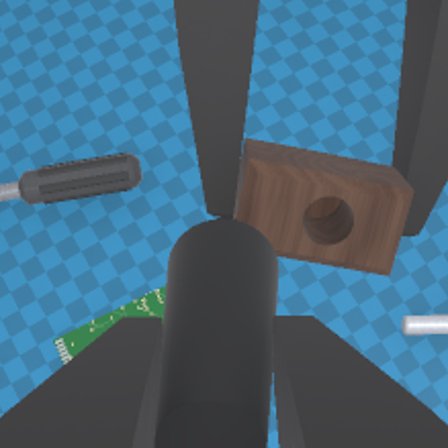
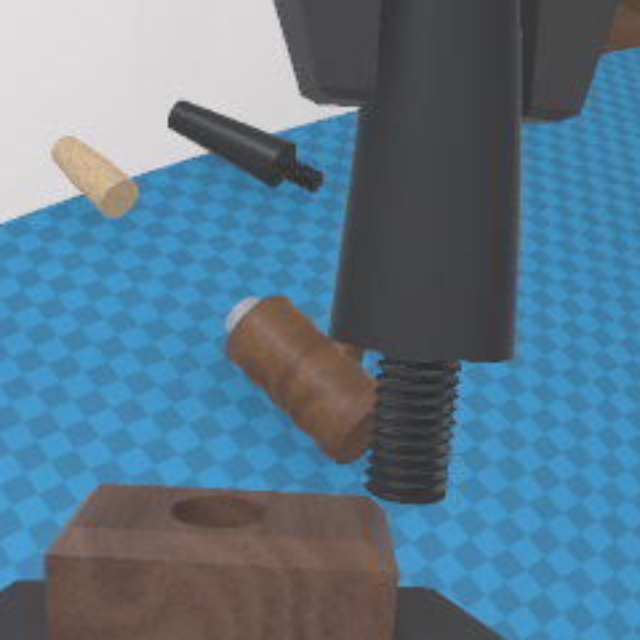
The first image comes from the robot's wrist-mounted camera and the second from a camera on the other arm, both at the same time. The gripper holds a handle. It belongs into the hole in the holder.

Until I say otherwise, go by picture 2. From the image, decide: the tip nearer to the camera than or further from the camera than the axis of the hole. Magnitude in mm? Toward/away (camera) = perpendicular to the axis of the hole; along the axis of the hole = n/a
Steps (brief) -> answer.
Picture 2: tip at (404, 492), hole at (219, 511)
Picture 1: tip at (225, 237), hole at (328, 221)
Let g be the gap along the axis, d the offset away from picture 2's camera, and s the offset to the right in picture 2
s ≈ 20.9 mm
In picture 2 it looks 2.7 mm out along the axis: 0.95 g + 0.31 d - 0.03 s = 2.7
In picture 1 it looks -5.0 mm out along the axis: 0.38 g + 0.75 d - 0.54 s = -5.0
Solving: g = 0.9 mm, d = 7.9 mm
So: 7.9 mm further
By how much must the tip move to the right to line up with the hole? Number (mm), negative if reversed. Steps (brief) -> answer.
Tip at (404, 492), hole at (219, 511)
Gap along the axis ≈ 1.0 mm
Pushed straight in, it lands at (404, 501)
Its miss has a component of 184.0 px to the right
Scale that way ≈ 8.79 px/mm
Offset = 184.0 / 8.79 = 20.9 mm
So: -20.9
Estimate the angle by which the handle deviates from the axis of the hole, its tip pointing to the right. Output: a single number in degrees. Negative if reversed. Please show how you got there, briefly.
Tip at (404, 492)
50 mm back along its center line: (443, 58)
If it were straight, that would be at (426, 56)
The difference has a component of 17.3 px to the right
At about 9.1 px/mm, that's 17.3 / 9.1 = 1.9 mm
Its tail end leans asin(1.9 / 50) = 2° that way, so its tip points to the left
So: -2
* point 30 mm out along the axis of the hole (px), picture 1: (352, 280)
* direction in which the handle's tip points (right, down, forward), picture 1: [0.07, -0.44, 0.90]
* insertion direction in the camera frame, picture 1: [0.03, -0.44, 0.90]
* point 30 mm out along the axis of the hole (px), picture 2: (224, 236)
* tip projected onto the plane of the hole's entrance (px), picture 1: (225, 235)
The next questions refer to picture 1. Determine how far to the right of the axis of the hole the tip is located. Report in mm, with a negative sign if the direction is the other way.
-22.3
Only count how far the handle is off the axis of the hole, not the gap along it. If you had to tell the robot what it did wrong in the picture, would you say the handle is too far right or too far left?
I'd say it's too far left.
